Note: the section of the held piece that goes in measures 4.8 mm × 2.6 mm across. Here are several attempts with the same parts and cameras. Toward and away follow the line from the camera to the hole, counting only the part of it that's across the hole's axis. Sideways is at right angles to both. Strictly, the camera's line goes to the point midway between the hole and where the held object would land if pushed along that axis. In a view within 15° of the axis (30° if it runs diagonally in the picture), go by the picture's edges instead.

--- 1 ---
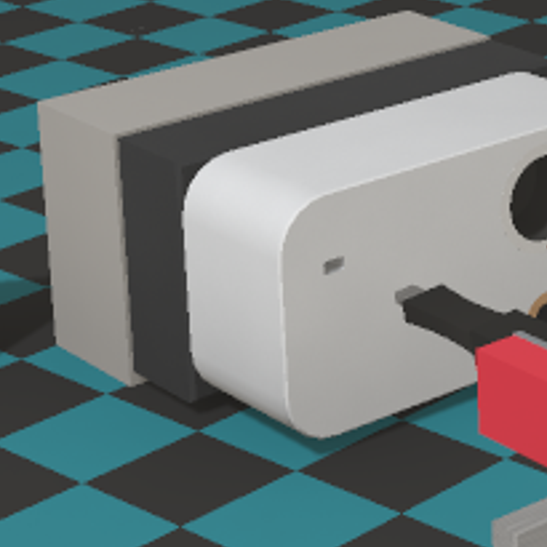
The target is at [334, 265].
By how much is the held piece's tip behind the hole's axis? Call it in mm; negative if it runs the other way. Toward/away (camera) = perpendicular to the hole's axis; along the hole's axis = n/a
4.9

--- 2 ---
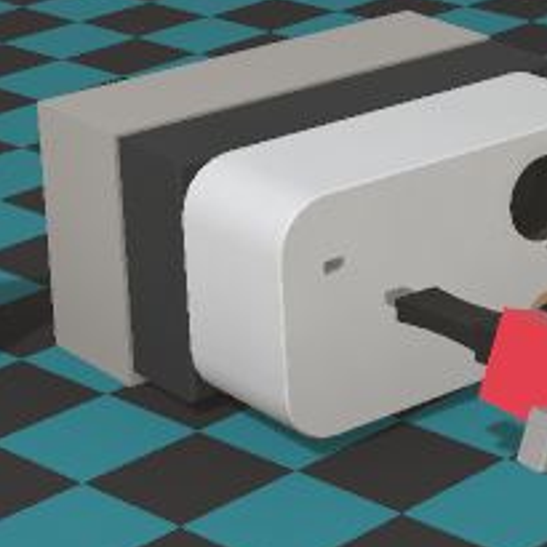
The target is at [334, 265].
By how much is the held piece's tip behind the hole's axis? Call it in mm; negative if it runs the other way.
-3.1
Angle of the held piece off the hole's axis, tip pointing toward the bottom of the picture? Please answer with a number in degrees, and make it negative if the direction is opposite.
2

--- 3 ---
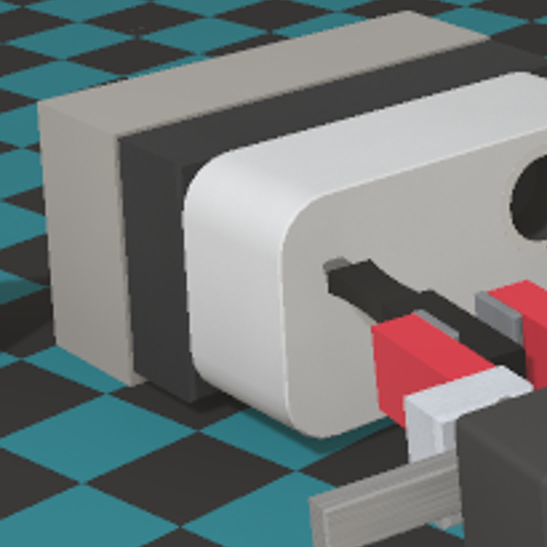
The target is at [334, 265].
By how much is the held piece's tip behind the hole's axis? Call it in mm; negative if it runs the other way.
-1.9
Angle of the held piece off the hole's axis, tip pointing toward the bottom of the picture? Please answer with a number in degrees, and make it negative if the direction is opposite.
-5

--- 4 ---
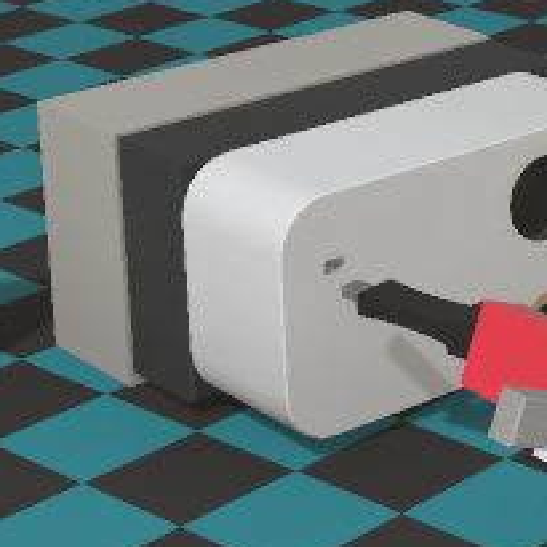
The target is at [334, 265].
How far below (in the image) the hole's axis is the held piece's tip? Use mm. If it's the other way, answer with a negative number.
2.7
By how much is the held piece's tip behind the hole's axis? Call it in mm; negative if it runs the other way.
1.7
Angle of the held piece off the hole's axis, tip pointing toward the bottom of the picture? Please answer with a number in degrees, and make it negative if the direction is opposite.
5

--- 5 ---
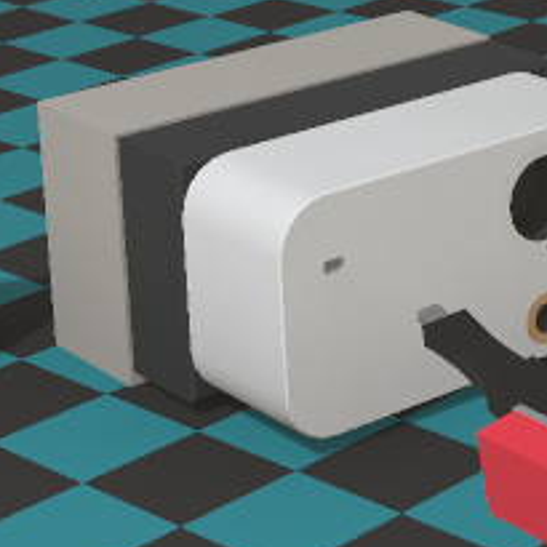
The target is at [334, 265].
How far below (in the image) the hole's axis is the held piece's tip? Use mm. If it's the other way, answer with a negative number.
0.7
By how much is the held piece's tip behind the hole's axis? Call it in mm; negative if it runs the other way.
1.1
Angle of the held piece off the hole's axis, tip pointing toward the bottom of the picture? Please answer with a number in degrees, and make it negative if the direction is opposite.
-10

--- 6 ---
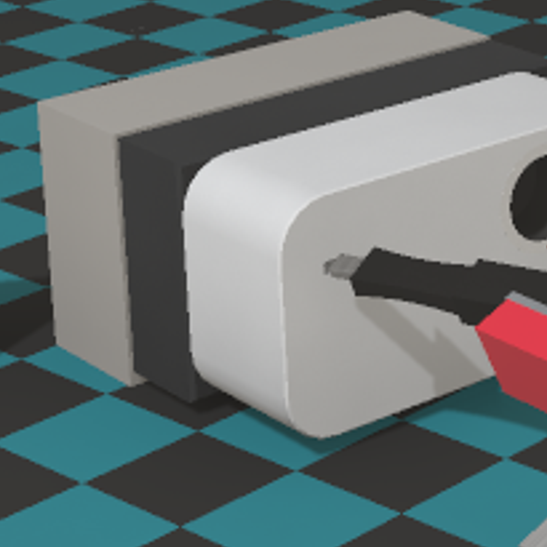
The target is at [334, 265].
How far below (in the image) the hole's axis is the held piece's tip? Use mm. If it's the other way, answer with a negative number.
-0.3
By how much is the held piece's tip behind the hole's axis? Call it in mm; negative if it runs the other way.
-1.5
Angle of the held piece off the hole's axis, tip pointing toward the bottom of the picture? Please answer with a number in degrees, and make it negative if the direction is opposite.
11

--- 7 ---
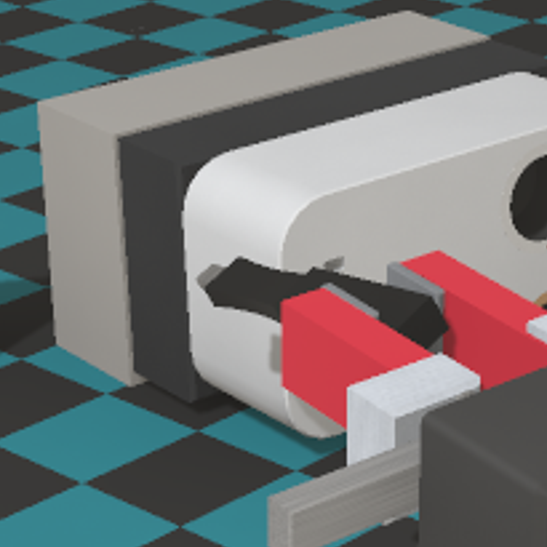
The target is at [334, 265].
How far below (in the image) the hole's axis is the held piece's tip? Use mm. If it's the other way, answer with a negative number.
12.1
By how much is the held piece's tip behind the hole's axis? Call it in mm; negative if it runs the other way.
-29.7
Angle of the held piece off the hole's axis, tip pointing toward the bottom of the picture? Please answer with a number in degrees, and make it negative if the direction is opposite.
6

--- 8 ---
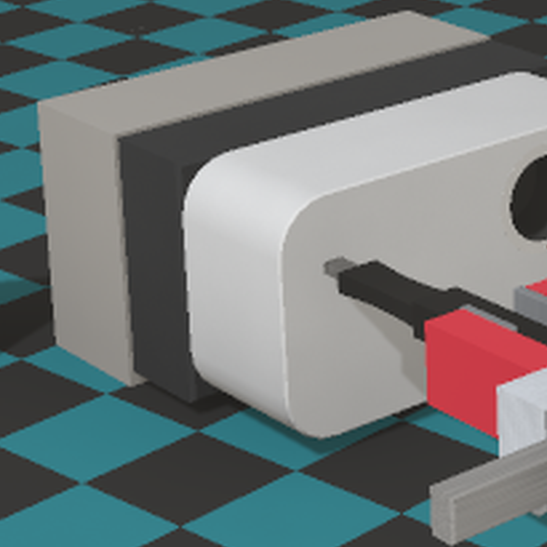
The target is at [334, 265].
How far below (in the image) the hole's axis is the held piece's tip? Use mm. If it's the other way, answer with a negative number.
0.0
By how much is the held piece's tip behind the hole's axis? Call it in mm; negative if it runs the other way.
0.0
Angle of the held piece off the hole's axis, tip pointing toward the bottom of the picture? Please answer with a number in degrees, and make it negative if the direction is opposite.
0
